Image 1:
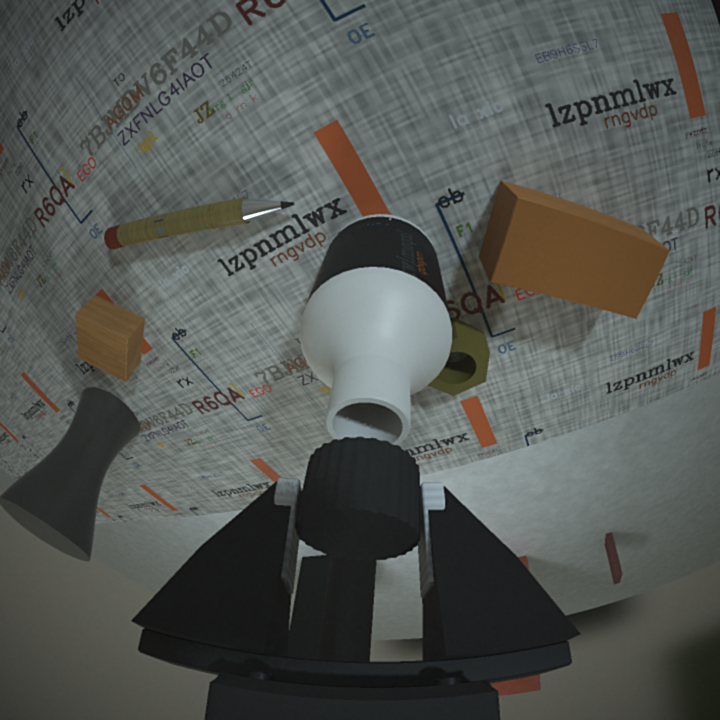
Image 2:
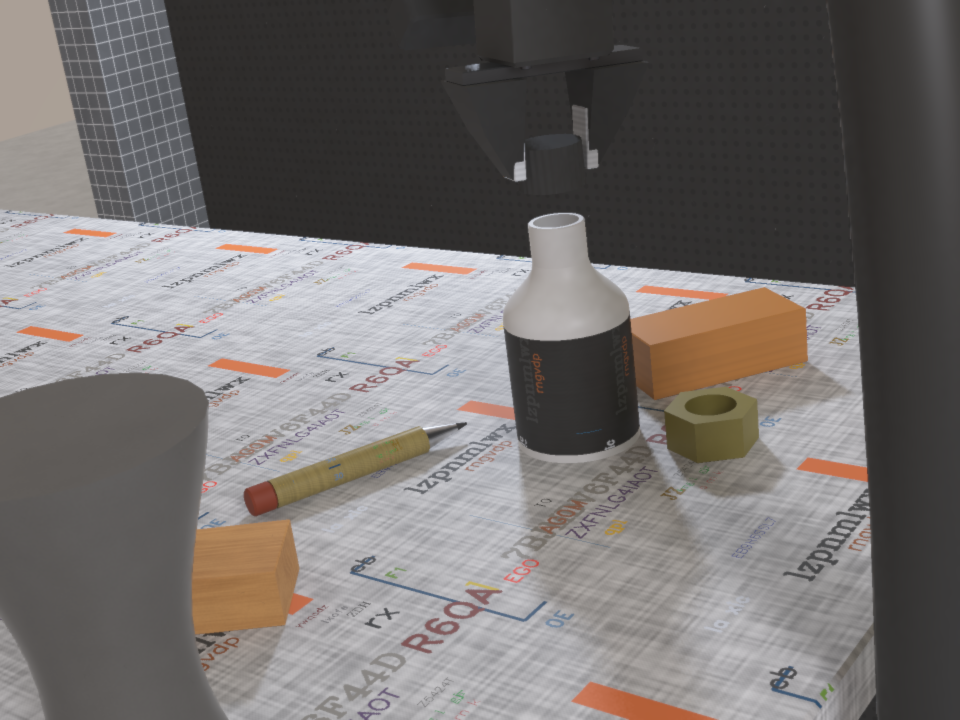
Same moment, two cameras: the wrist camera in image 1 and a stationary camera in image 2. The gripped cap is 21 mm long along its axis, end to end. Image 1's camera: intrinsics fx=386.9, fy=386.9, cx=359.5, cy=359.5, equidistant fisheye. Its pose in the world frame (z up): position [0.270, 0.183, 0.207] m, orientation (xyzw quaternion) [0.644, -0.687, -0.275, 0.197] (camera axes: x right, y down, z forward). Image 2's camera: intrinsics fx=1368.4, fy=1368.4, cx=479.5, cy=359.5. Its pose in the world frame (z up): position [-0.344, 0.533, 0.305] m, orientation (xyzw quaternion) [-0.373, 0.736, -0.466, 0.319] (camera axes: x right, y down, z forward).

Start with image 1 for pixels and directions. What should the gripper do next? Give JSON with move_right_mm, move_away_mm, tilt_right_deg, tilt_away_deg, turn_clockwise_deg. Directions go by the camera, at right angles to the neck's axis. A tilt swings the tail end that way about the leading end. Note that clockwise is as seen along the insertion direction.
{"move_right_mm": -0.2, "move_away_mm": 0.0, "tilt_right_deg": 0, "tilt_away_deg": 0, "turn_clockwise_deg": 0}
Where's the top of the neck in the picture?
[367, 427]
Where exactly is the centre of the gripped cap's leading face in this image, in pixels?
[363, 471]
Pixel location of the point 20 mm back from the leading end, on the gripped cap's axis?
[356, 535]
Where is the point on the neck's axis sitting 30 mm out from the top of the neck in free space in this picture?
[359, 512]
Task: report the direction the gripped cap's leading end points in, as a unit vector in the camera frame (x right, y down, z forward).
[0.09, -0.63, 0.77]
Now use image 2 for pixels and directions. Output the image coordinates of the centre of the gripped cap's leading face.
[552, 185]
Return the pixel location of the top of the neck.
[555, 220]
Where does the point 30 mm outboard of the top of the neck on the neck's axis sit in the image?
[549, 158]
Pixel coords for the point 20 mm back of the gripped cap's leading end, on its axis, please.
[547, 143]
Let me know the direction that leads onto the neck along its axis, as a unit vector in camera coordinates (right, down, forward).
[0.12, 0.92, 0.36]
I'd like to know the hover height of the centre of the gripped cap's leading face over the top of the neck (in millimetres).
16.9 mm
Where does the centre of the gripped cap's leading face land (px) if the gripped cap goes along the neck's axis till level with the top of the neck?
[556, 220]
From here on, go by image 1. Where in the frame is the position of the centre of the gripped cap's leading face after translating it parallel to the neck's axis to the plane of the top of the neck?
[367, 427]
